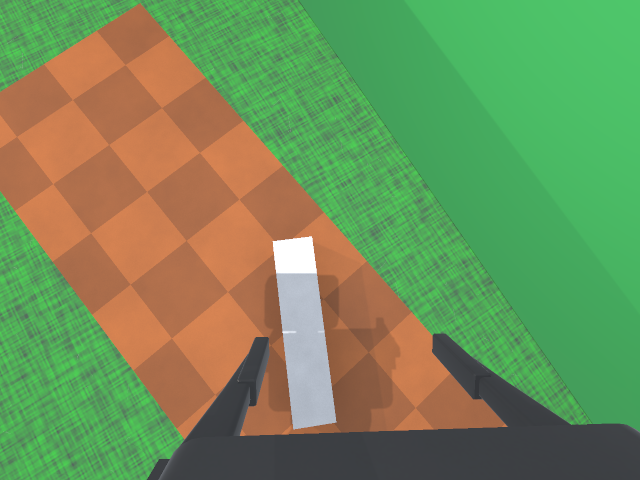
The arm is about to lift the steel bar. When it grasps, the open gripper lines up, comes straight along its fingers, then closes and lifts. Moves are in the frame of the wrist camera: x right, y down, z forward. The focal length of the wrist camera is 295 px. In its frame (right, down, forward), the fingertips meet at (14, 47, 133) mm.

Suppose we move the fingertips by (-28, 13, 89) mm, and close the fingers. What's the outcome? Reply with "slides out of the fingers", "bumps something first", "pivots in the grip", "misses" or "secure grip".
misses

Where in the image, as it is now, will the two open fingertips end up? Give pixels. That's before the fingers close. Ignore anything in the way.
(253, 320) and (351, 319)

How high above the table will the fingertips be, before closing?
35 mm

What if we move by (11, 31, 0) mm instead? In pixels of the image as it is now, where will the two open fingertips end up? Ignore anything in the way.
(293, 415) and (455, 410)

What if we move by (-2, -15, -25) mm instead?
(250, 329) and (451, 325)
